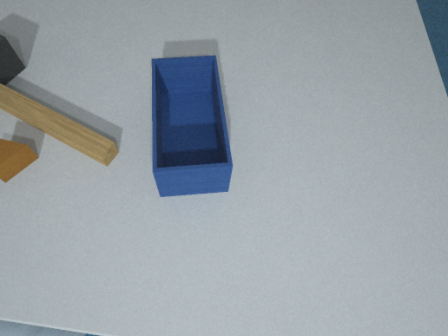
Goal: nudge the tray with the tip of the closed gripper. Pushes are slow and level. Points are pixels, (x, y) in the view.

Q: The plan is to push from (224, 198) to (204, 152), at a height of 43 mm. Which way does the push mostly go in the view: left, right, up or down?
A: up

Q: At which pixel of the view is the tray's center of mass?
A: (189, 126)

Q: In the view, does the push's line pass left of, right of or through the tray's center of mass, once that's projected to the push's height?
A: Through it

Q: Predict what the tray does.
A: It slides along with almost no turn.
